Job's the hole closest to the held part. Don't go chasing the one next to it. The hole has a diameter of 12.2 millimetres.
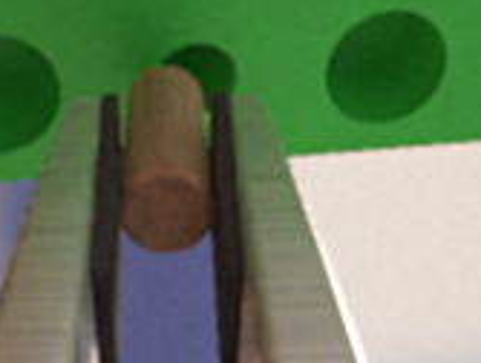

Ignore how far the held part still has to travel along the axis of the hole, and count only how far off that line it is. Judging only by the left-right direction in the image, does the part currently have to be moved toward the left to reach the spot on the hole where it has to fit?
No
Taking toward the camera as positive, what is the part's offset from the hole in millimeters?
1.6 mm
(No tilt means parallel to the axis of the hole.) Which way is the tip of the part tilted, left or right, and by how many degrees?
Right, 4 degrees
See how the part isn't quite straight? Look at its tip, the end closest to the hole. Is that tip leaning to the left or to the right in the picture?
Right
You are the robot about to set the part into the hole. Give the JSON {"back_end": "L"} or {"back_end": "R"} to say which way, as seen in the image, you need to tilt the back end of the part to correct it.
{"back_end": "R"}
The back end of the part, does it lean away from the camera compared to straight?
No
